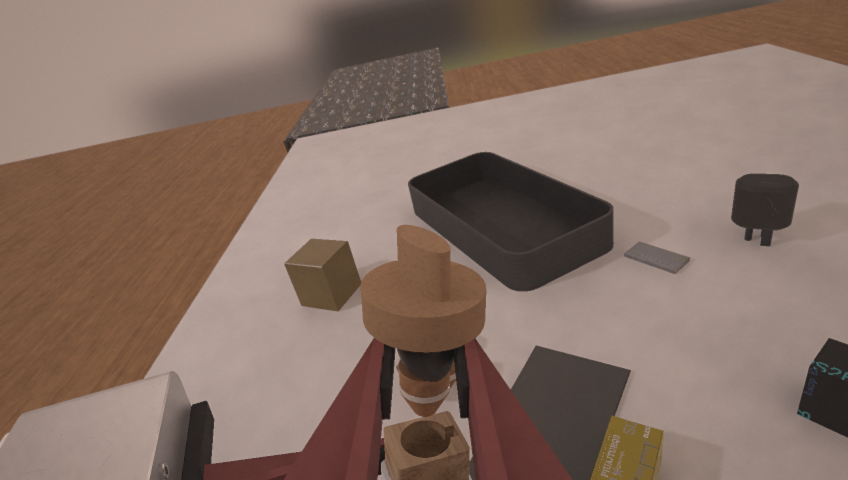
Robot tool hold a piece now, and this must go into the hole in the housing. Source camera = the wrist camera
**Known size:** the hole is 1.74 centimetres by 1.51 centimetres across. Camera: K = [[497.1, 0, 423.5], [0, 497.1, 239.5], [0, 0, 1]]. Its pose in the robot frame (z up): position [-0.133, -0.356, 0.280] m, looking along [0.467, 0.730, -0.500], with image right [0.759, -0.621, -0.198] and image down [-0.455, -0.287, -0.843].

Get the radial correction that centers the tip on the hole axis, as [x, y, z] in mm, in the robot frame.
[0.1, 0.2, 0.0]

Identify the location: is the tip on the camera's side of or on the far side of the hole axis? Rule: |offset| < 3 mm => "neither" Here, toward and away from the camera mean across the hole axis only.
neither

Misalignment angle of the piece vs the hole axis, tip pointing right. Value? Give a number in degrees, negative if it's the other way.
0

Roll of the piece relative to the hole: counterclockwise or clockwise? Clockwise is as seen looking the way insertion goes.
counterclockwise

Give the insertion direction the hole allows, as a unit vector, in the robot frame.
[-0.23, 0.00, -0.97]
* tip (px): [425, 408]
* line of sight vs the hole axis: 46 degrees
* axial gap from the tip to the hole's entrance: 11.3 mm
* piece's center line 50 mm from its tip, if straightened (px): [421, 250]
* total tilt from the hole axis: 0 degrees
